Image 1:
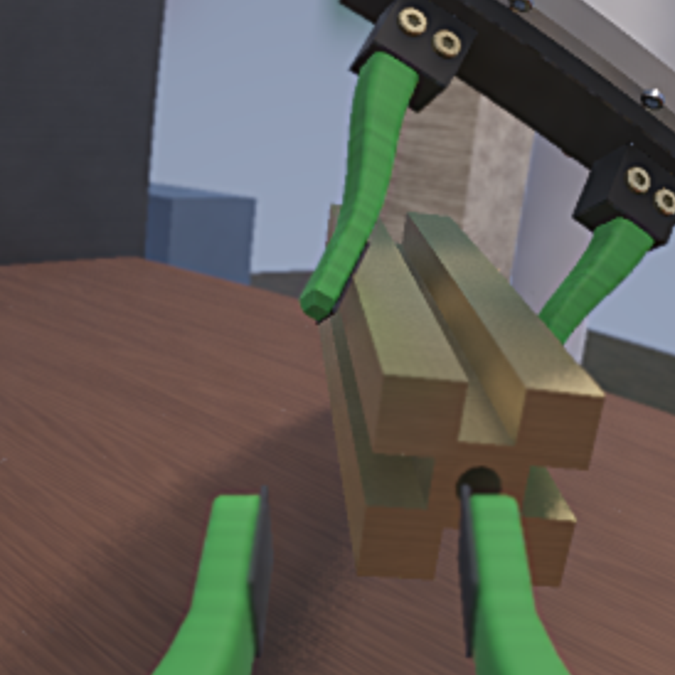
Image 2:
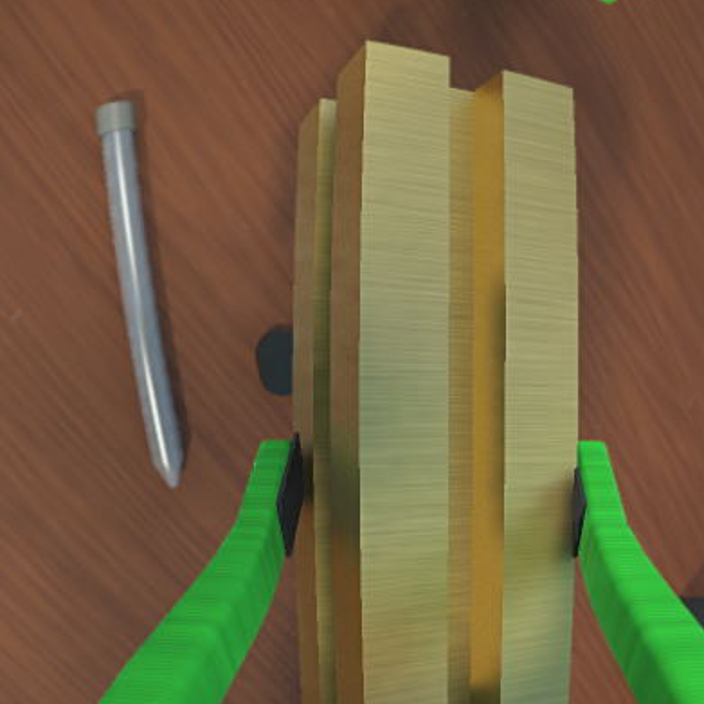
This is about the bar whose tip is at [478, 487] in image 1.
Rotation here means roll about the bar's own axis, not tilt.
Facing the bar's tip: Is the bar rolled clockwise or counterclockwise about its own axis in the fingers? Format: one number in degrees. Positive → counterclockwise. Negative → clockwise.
+26

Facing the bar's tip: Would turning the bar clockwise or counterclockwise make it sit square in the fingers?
Clockwise

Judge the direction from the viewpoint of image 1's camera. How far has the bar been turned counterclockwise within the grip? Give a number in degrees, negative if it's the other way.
+26
